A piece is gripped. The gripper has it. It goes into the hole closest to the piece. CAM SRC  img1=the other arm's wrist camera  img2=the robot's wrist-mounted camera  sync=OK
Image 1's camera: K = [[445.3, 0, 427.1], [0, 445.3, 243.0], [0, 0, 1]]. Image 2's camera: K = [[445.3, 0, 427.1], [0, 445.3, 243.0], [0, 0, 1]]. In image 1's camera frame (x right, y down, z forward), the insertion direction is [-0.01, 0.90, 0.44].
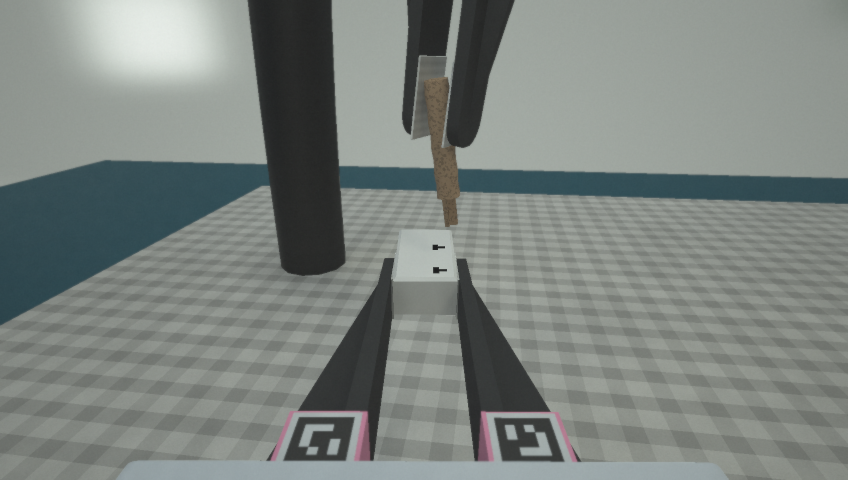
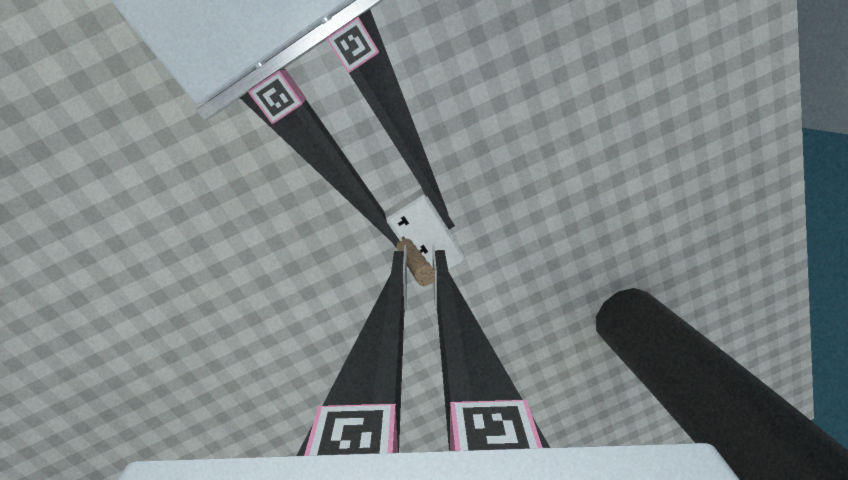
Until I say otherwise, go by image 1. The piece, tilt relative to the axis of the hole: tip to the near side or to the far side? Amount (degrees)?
0°
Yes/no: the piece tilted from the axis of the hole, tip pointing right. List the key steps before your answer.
Tip at [451, 224]
50 mm back along its center line: [436, 81]
If it were straight, that would be at [456, 80]
The difference has a component of 20.5 px left
At about 3.13 px/mm, that's 20.5 / 3.13 = 6.5 mm
Its tail end leans asin(6.5 / 50) = 7° that way, so its tip points right
=> Yes
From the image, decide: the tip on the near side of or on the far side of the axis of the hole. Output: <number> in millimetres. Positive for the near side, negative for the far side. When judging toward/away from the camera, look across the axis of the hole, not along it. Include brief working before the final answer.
Image 1: tip at [451, 224], hole at [440, 270]
Image 2: tip at [401, 241], hole at [402, 222]
Let g be the gap along the axis, d the offset away from image 1's camera, and s the offset to the right in image 1
s ≈ 3.9 mm
In image 1 it looks 17.0 mm out along the axis: 0.87 g + 0.49 d - 0.01 s = 17.0
In image 2 it looks 9.4 mm out along the axis: 0.29 g + 0.92 d + 0.27 s = 9.4
Solving: g = 17.6 mm, d = 3.5 mm
=> -3.5
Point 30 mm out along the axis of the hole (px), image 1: [441, 195]
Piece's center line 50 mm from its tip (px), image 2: [425, 275]
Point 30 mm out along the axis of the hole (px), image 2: [407, 240]
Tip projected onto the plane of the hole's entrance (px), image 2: [399, 231]
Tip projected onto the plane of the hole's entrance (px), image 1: [450, 266]
